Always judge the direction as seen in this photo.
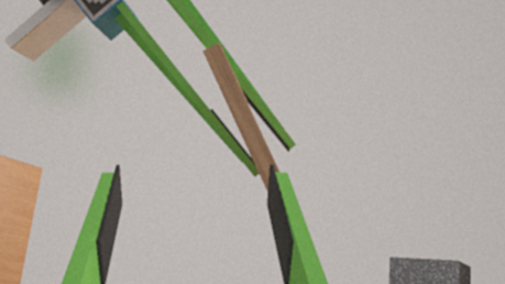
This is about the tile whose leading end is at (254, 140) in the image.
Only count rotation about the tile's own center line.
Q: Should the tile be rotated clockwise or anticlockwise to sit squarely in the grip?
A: Anticlockwise
